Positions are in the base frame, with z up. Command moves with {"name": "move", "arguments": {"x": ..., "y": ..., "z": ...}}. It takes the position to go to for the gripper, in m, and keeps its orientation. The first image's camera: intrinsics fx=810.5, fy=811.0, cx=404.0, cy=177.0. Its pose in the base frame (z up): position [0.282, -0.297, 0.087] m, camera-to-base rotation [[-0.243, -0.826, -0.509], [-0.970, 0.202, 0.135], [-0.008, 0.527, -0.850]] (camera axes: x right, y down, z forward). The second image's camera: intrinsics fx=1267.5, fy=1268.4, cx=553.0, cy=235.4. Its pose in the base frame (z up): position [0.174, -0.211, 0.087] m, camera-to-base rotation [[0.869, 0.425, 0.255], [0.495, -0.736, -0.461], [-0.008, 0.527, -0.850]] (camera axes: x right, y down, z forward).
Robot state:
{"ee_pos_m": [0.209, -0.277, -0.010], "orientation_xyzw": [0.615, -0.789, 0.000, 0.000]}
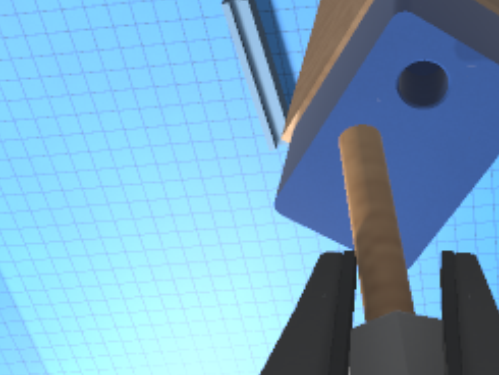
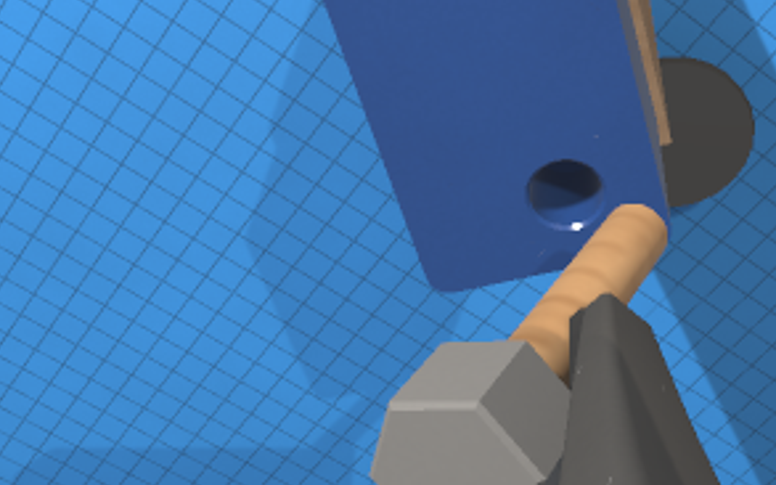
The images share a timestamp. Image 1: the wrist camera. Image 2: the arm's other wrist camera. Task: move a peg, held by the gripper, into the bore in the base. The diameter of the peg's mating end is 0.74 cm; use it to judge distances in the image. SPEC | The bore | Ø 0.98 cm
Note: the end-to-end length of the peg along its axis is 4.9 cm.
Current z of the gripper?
-0.010 m
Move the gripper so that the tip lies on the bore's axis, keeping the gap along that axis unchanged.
{"name": "move", "arguments": {"x": 0.206, "y": -0.288, "z": -0.010}}
